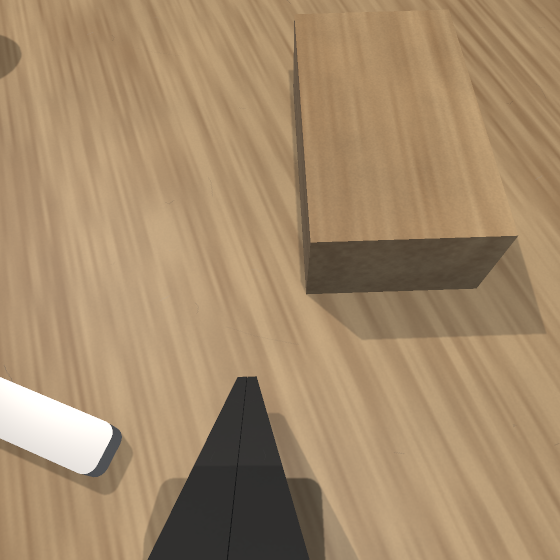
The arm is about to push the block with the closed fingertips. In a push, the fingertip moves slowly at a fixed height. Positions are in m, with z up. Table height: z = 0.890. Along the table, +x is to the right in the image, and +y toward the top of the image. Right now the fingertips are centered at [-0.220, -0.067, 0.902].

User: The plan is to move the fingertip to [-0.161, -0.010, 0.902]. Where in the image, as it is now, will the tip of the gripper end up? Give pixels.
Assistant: [419, 230]

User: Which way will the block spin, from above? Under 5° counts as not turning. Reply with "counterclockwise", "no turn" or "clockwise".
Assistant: counterclockwise

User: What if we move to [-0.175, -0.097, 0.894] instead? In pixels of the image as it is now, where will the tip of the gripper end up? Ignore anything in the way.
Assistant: [402, 499]

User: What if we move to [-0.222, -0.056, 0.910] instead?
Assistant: [243, 344]
